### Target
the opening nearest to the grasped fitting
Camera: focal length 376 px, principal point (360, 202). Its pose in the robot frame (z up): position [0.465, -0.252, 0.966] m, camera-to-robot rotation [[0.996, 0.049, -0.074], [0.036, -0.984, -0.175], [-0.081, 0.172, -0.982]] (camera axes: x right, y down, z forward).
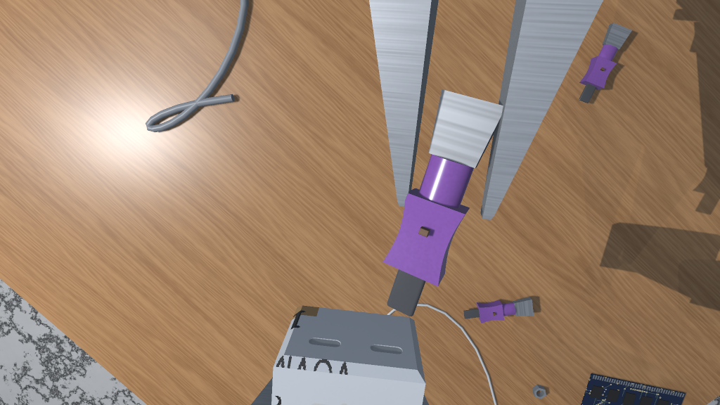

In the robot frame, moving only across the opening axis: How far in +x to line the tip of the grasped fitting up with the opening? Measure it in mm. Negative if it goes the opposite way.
-2.1
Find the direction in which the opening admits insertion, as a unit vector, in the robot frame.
[-0.07, -1.00, -0.07]
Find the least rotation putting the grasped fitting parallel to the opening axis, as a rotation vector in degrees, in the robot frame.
[0, -1, 11]
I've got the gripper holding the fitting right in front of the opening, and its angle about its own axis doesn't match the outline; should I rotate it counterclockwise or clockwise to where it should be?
Rotate it 20° counterclockwise.
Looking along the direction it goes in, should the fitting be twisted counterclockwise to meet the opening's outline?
Yes.
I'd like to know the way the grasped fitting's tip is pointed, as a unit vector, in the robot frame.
[-0.25, -0.97, -0.07]
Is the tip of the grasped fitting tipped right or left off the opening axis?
Left
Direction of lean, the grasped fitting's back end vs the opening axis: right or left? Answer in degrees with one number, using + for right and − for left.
11
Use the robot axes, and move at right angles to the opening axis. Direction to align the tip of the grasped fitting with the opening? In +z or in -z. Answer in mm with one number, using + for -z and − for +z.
0.4
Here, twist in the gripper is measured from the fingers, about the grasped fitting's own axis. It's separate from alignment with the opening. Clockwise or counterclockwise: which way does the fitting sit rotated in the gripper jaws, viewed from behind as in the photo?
Clockwise
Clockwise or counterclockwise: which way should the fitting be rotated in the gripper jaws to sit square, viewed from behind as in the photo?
Counterclockwise
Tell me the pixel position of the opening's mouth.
(386, 349)
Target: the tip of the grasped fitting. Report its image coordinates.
(399, 309)
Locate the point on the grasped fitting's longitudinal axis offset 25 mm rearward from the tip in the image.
(430, 224)
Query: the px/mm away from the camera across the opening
2.2
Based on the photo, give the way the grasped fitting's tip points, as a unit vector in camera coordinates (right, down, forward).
[-0.28, 0.93, 0.25]
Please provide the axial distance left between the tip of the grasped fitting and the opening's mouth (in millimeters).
12.6
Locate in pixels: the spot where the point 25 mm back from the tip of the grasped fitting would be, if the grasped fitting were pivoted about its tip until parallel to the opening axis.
(411, 220)
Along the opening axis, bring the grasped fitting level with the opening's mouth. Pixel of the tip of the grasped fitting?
(394, 351)
